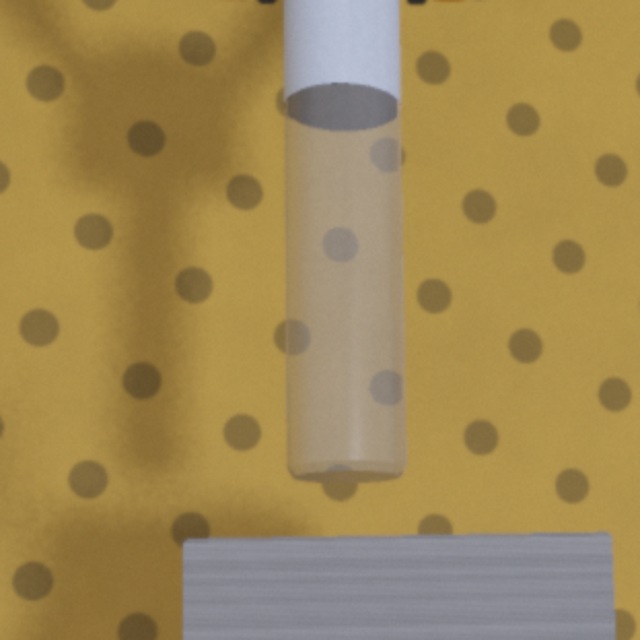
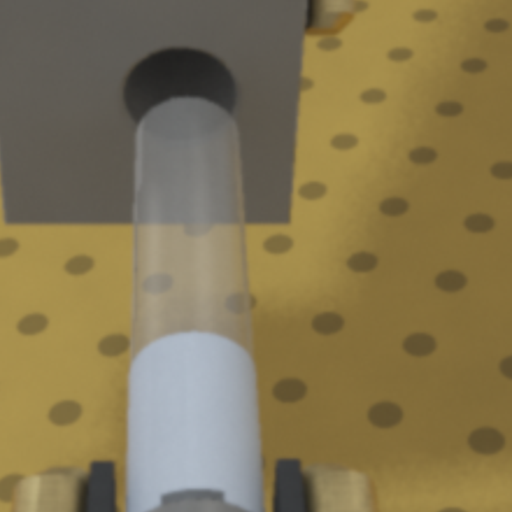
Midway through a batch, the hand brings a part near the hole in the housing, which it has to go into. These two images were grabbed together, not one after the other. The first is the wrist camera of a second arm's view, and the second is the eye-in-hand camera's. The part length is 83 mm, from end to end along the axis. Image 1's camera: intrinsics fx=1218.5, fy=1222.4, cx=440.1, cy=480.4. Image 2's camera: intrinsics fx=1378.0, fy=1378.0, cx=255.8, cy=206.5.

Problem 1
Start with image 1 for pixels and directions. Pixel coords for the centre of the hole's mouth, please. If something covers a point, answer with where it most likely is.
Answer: (355, 546)

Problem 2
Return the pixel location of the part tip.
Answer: (346, 477)

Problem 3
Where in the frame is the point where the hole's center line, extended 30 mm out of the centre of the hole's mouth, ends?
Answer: (352, 270)

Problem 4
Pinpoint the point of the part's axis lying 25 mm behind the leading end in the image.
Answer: (344, 249)

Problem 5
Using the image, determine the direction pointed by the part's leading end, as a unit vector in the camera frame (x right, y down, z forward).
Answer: [0.02, 0.99, -0.11]

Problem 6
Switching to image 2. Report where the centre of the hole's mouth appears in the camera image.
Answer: (180, 98)

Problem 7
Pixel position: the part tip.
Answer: (187, 134)

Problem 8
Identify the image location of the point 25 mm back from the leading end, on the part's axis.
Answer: (190, 270)

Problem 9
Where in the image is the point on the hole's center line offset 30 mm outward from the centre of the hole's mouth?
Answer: (182, 253)

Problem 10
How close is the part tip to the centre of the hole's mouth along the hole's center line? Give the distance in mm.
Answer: 7.4 mm

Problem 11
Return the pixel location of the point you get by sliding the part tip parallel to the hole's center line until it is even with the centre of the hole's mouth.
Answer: (186, 100)

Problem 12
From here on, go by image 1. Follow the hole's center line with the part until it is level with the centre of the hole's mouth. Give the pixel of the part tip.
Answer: (347, 547)

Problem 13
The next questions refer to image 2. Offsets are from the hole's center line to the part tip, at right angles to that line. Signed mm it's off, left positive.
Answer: -0.8 mm

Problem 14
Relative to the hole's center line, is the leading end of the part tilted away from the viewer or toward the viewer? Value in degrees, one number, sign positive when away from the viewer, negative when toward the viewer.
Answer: 0

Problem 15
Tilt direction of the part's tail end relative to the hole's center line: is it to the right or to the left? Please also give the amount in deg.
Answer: 0 deg

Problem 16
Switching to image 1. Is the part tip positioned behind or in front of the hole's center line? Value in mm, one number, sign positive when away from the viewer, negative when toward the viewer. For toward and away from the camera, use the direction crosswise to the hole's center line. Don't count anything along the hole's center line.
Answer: 0.3
